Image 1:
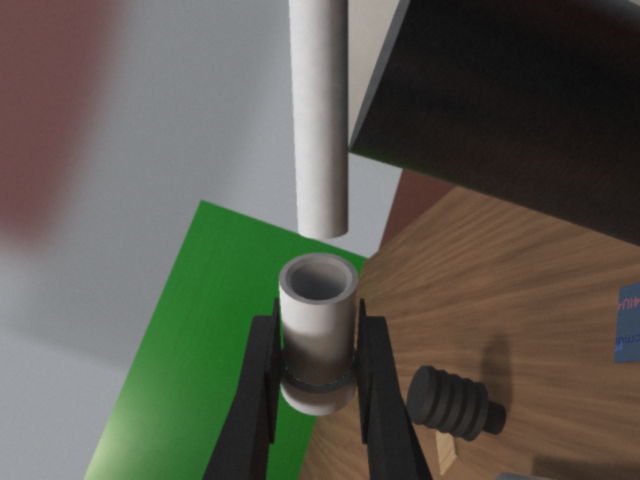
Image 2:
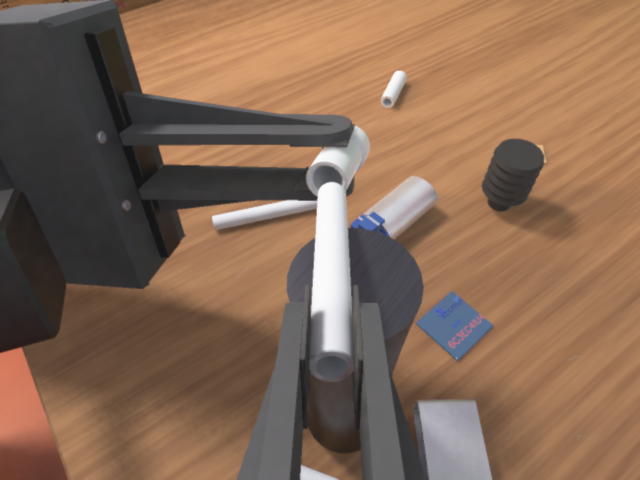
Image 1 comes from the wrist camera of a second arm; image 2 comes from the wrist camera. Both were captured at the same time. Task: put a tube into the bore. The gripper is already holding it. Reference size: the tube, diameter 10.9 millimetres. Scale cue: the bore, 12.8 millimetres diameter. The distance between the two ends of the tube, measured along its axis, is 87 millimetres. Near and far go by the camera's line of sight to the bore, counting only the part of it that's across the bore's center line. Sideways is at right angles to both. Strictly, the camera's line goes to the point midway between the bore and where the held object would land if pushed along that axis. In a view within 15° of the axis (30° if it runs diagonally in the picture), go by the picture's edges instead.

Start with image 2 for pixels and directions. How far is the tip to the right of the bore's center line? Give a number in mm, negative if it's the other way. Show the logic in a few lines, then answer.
Tip at (331, 195), bore at (326, 181)
Gap along the axis ≈ 9.3 mm
Pushed straight in, it lands at (338, 184)
Its miss has a component of 11.3 px to the right
Scale that way ≈ 2.47 px/mm
Offset = 11.3 / 2.47 = 4.6 mm
So: 4.6
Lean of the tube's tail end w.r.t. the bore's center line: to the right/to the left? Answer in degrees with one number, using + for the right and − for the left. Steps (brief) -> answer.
Tip at (331, 195)
50 mm back along its center line: (331, 272)
If it were straight, that would be at (288, 273)
The difference has a component of 36.2 px to the right
At about 3.3 px/mm, that's 36.2 / 3.3 = 11.0 mm
Its tail end leans asin(11.0 / 50) = 13° that way, so its tip points to the left
So: 13
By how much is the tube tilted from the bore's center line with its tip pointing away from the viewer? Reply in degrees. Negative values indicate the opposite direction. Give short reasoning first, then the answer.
Tip at (331, 195)
50 mm back along its center line: (331, 272)
If it were straight, that would be at (288, 273)
The difference has a component of 18.9 px toward the viewer
At about 2.44 px/mm, that's 18.9 / 2.44 = 7.7 mm
Its tail end leans asin(7.7 / 50) = 9° that way, so its tip points away from the viewer
So: 9
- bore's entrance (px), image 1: (318, 277)
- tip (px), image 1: (323, 230)
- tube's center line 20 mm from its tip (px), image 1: (321, 136)
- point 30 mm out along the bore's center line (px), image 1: (318, 152)
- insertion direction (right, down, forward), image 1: [-0.01, 0.80, 0.60]
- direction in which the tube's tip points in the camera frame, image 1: [0.02, 0.93, 0.36]
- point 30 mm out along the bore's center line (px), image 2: (303, 219)
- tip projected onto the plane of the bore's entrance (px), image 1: (323, 263)
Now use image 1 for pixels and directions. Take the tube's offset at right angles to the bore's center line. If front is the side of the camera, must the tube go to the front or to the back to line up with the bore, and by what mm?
To the front, 4.7 mm.
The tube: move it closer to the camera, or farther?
Closer
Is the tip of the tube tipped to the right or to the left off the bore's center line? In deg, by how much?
1° right
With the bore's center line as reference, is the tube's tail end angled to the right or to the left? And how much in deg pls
1° left
